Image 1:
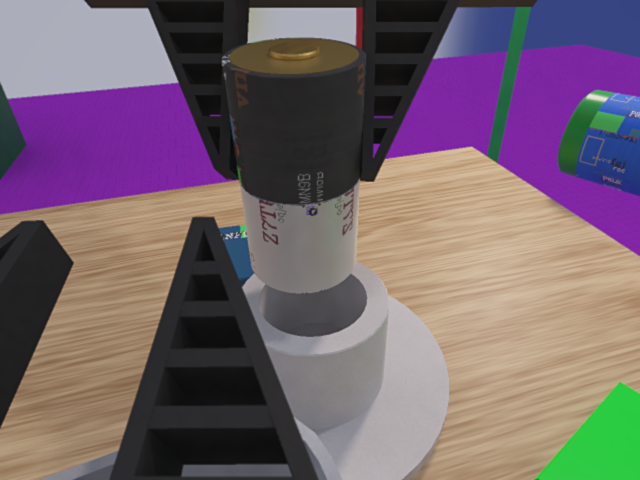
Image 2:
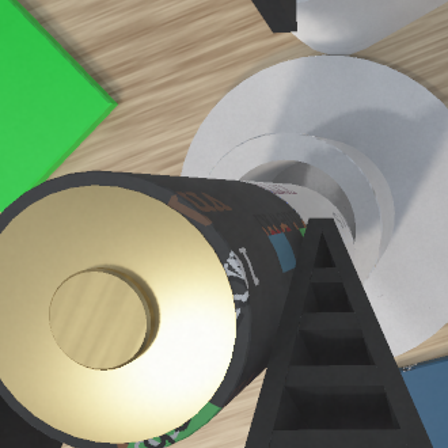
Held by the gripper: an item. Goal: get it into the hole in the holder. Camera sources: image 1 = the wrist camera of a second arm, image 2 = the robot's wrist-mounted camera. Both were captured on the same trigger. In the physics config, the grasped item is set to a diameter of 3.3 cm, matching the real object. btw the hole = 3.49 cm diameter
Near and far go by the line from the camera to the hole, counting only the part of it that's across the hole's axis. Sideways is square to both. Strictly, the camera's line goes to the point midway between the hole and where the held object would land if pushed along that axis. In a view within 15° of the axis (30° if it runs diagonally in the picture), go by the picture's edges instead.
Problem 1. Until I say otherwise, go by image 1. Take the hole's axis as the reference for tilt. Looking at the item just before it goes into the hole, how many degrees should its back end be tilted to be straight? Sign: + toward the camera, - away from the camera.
-4°

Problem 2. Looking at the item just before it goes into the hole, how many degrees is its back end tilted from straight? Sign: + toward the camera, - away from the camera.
+4°

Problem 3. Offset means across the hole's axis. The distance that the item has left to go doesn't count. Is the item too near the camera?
No
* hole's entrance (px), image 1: (312, 296)
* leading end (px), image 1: (303, 257)
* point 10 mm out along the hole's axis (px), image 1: (311, 272)
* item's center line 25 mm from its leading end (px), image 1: (300, 188)
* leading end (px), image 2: (286, 253)
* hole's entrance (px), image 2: (288, 227)
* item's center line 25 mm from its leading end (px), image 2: (241, 269)
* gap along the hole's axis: 12 mm
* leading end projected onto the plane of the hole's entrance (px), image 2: (300, 245)
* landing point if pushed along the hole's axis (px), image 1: (305, 287)

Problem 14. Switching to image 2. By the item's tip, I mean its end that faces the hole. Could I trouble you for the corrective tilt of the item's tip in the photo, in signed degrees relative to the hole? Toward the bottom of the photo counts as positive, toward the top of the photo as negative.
-4°
